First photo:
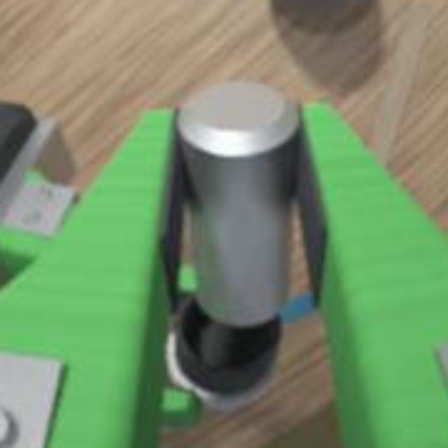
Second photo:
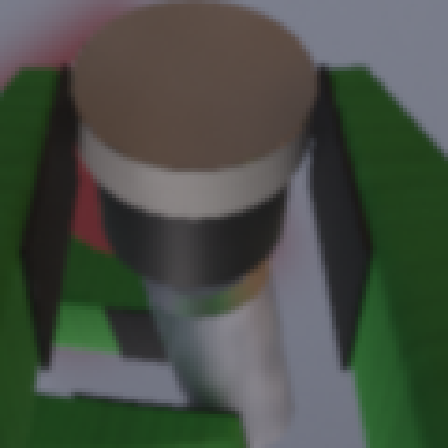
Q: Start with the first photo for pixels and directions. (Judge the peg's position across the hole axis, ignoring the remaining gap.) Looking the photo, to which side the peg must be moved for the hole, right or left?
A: Left
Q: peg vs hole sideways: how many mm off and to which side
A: 1.5 mm, right
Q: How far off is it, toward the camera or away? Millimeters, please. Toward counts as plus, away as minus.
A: -1.5 mm
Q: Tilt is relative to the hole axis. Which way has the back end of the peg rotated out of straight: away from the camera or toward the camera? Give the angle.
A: Away from the camera, 9°
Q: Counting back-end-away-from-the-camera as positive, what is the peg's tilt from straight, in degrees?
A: 9 degrees
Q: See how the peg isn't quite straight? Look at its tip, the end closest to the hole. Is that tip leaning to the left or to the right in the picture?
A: Right
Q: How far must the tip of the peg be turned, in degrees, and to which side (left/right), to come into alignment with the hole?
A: 7 degrees, left
